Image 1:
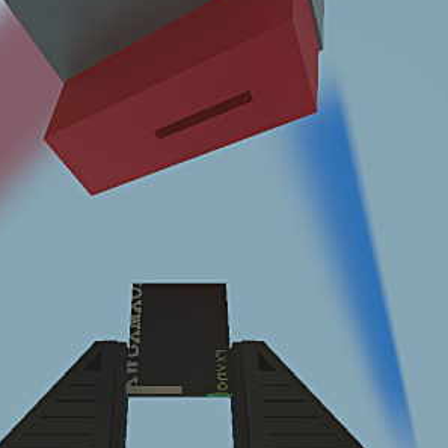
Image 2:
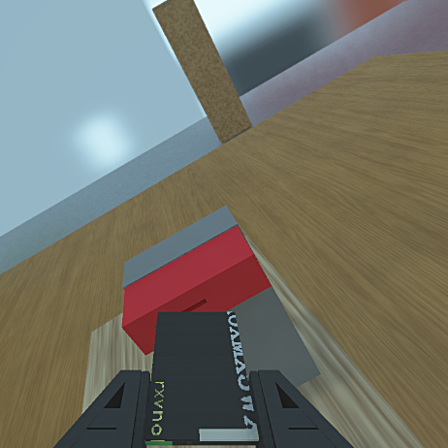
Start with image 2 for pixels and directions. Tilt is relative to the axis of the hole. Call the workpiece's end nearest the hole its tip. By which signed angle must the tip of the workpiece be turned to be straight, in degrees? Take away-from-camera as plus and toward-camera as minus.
+3°
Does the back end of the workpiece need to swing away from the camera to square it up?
No
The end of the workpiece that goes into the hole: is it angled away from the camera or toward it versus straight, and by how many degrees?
Toward the camera, 3°
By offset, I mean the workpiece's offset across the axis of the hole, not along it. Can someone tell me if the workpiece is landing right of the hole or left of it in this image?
It's landing right of it.
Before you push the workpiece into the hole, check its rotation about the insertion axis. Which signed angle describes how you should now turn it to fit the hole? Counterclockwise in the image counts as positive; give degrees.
+28°
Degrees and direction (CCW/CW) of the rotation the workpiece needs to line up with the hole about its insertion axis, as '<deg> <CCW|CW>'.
28 CCW
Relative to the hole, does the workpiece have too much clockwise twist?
Yes.
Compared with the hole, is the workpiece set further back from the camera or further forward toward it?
Further forward
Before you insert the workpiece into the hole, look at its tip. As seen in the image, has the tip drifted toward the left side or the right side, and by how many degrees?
The right side, 8 degrees
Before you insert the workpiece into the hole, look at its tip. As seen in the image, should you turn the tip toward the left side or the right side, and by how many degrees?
The left side, 8 degrees
